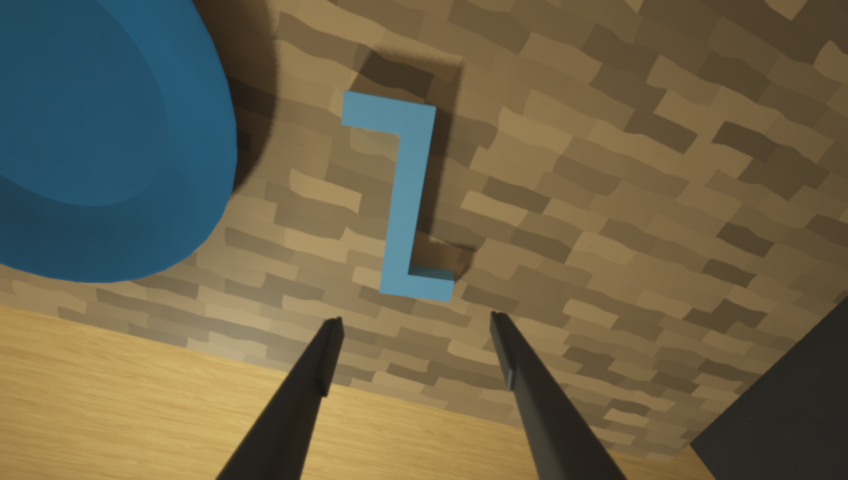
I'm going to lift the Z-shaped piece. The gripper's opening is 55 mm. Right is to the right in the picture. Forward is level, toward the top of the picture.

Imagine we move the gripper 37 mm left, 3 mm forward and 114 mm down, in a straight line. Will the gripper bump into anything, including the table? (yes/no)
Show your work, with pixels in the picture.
Path of the gripper's tip: [416, 323] to [361, 211]
Height above the table: 152 mm to 39 mm
Nothing is in the way.
Answer: no

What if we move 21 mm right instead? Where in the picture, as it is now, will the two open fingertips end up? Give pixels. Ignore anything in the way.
[400, 324] and [545, 319]

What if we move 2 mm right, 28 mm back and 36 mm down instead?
[367, 323] and [475, 320]
